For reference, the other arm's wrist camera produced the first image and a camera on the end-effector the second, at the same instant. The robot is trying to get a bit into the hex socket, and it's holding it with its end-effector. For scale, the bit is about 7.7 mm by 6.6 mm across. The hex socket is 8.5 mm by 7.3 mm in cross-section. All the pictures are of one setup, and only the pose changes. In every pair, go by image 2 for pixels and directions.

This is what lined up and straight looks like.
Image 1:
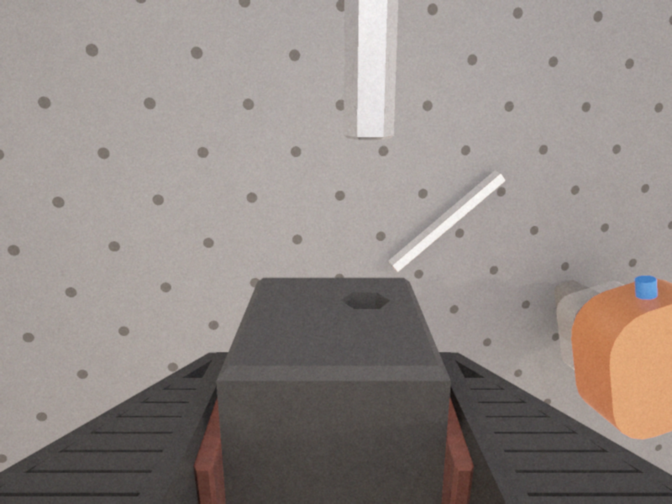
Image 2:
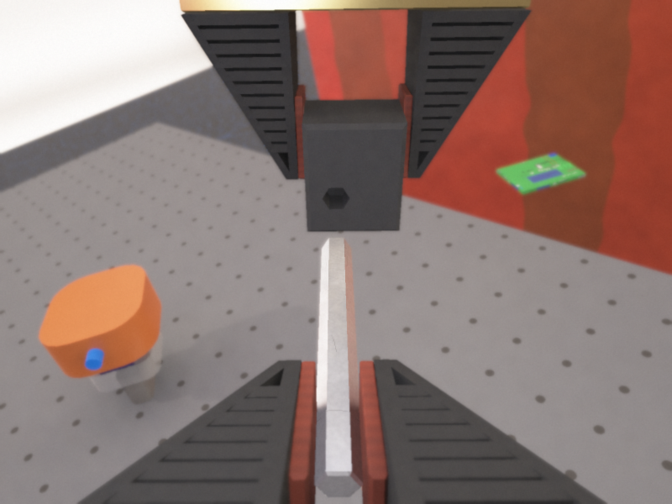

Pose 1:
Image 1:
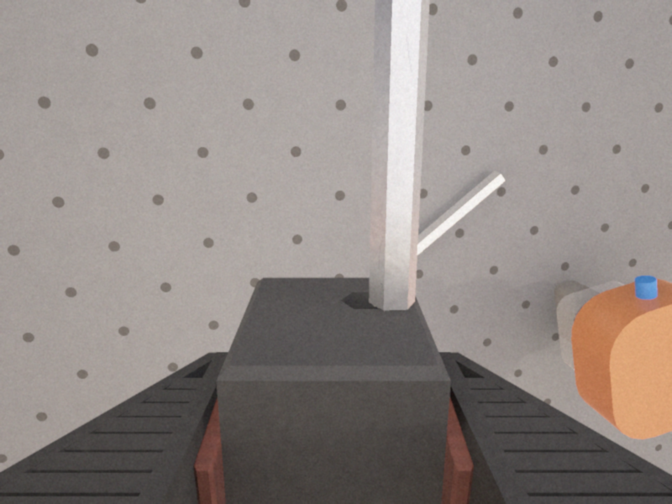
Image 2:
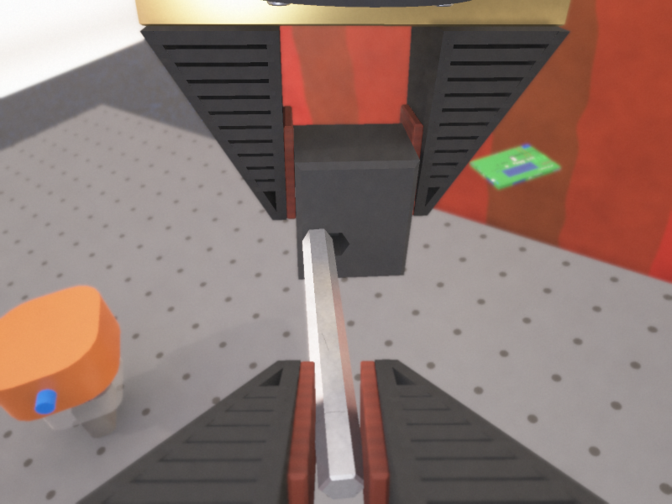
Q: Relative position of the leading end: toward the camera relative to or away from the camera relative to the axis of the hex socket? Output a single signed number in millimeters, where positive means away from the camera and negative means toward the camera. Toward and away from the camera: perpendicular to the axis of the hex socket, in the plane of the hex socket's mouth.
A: -2.6
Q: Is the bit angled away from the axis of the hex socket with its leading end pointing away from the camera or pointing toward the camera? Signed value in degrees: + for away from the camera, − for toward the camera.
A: 0
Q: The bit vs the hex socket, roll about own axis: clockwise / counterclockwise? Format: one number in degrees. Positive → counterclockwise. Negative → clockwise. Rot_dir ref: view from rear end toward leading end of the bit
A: 3
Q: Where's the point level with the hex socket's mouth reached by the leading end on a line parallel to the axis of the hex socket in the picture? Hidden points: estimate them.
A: (317, 238)
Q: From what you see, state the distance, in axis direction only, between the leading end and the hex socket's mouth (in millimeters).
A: 0.2 mm

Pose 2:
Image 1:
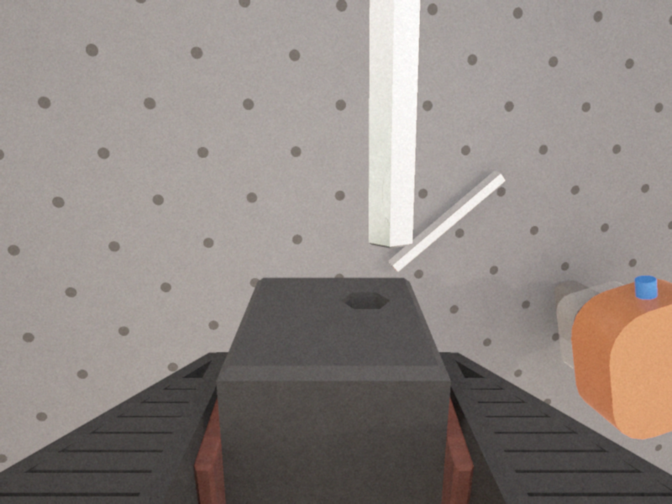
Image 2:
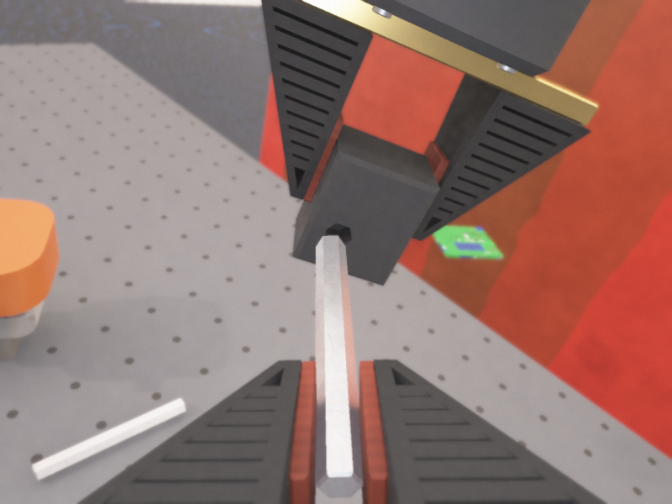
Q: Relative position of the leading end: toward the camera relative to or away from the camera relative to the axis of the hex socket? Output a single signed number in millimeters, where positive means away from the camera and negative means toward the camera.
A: -4.1
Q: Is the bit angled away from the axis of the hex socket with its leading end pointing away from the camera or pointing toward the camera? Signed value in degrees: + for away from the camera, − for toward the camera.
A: 0
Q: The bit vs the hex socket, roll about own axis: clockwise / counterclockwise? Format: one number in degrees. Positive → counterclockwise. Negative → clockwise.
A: 23
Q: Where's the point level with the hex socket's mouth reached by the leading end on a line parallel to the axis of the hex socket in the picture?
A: (330, 223)
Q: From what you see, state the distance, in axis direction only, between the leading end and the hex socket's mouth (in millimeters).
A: 11.1 mm

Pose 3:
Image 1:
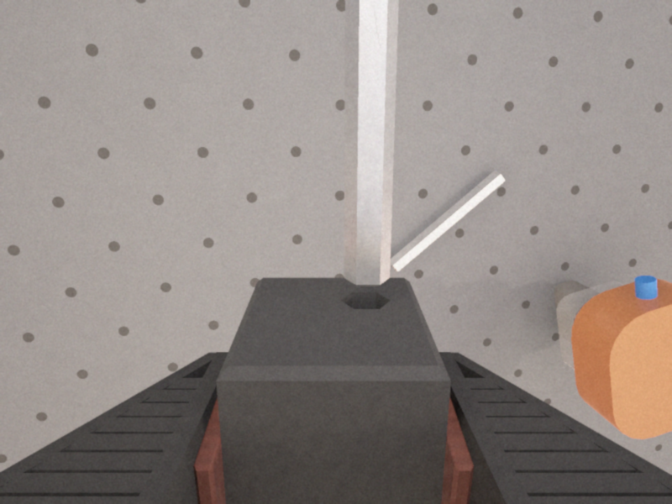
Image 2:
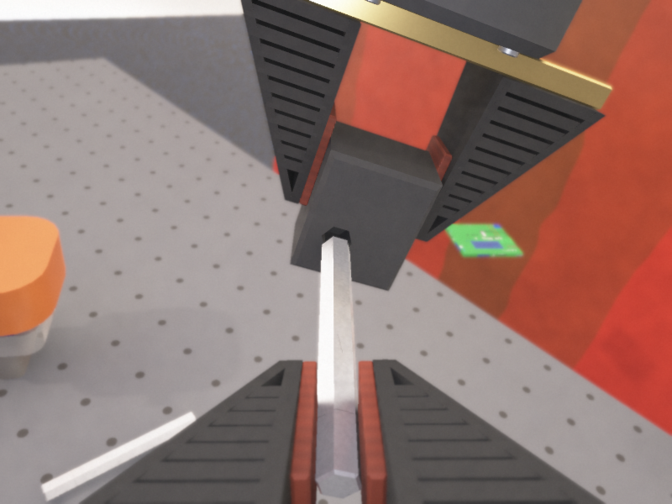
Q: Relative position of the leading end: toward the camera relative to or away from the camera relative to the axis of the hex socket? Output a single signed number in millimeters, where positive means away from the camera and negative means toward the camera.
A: 0.1
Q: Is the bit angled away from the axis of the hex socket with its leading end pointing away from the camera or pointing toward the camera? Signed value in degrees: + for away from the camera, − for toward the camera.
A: 0
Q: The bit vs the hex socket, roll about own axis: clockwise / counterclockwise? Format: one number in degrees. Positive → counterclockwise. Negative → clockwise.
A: 0
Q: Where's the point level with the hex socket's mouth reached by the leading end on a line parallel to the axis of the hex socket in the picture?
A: (335, 240)
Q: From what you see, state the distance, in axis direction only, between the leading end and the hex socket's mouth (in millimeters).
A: 3.6 mm
